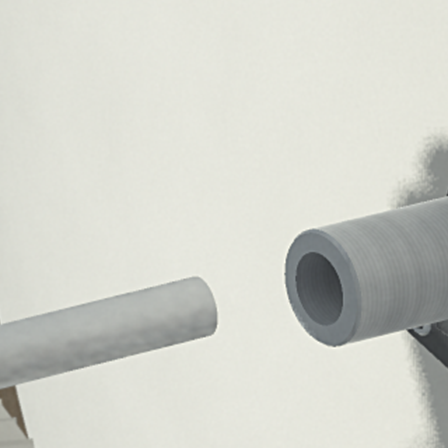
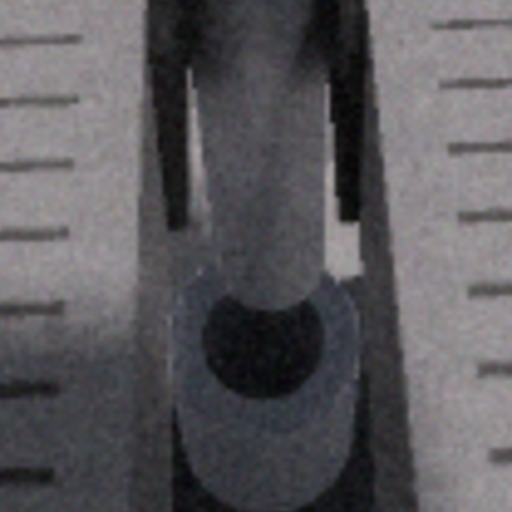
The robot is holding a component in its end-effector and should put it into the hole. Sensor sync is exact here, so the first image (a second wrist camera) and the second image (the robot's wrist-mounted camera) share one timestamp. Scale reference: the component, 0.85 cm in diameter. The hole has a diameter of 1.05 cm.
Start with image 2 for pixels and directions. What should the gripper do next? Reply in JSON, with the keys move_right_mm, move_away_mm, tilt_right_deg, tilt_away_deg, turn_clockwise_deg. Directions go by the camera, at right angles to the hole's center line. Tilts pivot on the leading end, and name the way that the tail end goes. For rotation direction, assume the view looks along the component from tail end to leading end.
{"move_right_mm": -0.8, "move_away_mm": -1.3, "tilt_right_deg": 0, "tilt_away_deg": 0, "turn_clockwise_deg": 0}
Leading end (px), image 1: (201, 306)
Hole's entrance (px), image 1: (318, 289)
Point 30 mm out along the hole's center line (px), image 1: (111, 339)
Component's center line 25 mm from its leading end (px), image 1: (27, 349)
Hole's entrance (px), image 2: (263, 338)
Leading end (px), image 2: (270, 258)
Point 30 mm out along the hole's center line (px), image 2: (257, 213)
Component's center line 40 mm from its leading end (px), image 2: (257, 36)
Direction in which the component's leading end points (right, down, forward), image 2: [0.01, 0.49, 0.87]
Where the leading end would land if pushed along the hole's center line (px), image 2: (272, 323)
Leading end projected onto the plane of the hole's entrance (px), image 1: (314, 278)
